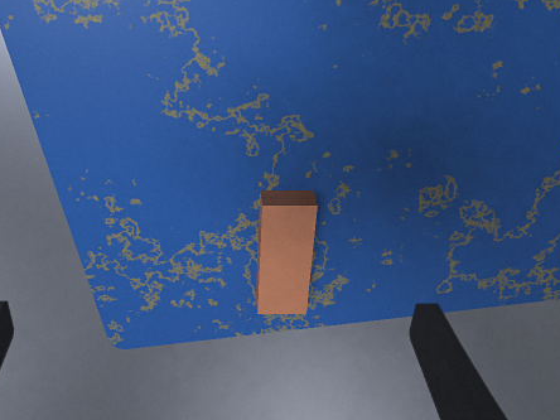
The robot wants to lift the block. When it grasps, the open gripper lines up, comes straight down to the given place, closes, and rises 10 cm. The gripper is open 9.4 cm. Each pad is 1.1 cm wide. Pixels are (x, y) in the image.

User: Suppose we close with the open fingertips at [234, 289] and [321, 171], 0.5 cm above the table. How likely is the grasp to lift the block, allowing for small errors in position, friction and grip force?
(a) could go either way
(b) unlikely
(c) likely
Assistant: a
